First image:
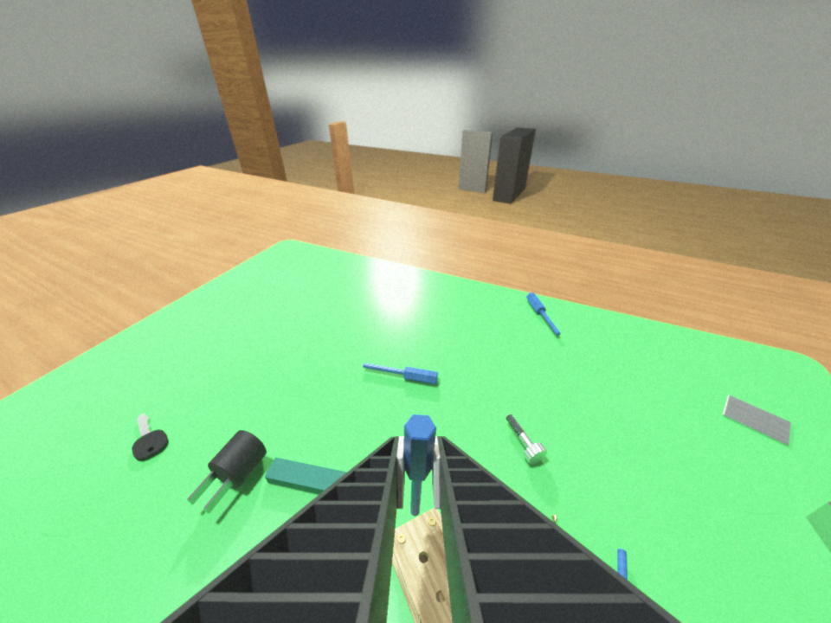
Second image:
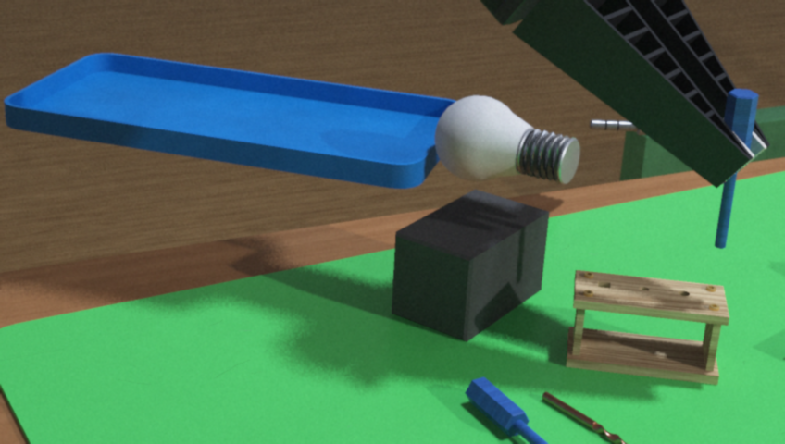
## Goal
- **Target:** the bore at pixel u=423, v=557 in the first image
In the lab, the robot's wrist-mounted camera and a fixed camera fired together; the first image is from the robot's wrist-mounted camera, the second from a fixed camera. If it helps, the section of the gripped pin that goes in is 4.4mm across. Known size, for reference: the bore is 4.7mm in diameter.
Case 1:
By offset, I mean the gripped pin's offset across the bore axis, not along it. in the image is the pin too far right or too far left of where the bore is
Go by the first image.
too far left
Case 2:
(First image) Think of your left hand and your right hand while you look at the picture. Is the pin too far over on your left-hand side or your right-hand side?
It's too far over on the left-hand side.
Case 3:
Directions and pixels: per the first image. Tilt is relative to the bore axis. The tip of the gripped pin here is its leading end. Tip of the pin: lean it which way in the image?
Right
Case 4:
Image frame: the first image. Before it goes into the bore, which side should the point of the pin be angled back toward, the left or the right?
It should be angled back toward the right.
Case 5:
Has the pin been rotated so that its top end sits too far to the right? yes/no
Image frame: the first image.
yes
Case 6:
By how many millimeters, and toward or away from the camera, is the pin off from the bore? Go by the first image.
10 mm away from the camera.
